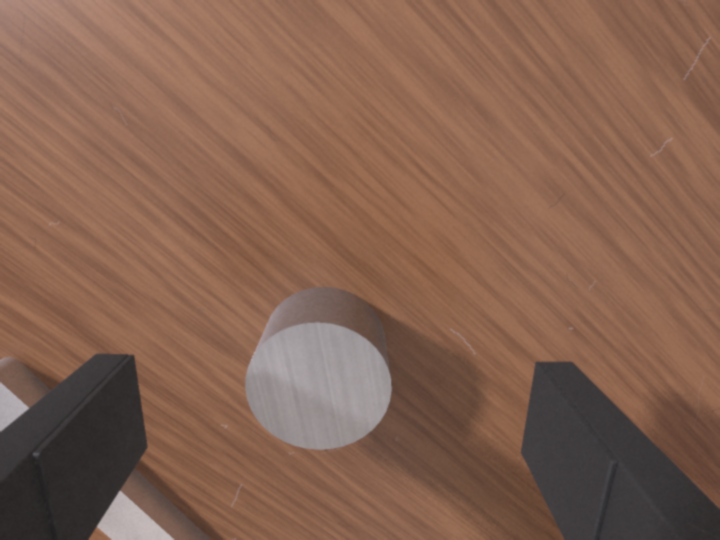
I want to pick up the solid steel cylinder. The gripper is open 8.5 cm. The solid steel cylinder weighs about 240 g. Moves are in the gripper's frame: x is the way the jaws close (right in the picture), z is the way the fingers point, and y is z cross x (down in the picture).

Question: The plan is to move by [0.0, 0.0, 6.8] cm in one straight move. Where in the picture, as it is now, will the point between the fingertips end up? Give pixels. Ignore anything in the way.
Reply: [343, 294]

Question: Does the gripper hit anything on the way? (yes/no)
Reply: yes

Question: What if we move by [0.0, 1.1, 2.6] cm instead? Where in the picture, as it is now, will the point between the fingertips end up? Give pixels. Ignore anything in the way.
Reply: [339, 383]

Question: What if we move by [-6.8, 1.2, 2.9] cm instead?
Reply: [104, 375]

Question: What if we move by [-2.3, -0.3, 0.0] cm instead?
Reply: [230, 393]

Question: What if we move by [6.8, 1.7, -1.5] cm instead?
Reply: [670, 529]
